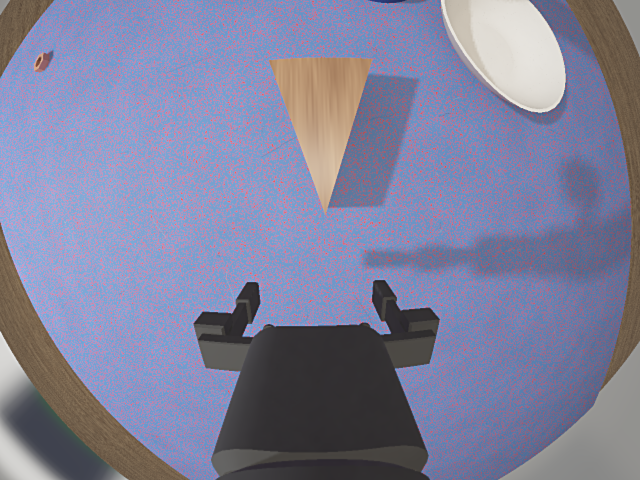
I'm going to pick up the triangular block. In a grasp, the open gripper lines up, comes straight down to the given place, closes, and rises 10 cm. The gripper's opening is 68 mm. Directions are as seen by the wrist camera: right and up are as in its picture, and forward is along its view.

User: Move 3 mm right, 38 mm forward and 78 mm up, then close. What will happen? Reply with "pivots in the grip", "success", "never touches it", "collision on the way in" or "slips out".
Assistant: success

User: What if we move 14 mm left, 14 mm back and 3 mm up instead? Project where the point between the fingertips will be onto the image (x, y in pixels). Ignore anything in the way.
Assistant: [290, 292]

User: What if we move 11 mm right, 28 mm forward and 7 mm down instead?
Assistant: [332, 294]

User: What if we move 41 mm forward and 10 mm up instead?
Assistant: [316, 268]

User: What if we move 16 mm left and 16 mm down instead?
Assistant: [290, 318]

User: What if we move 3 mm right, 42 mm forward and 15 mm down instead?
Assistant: [320, 300]

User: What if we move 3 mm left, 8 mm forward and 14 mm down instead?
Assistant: [311, 312]

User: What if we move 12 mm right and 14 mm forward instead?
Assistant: [334, 288]
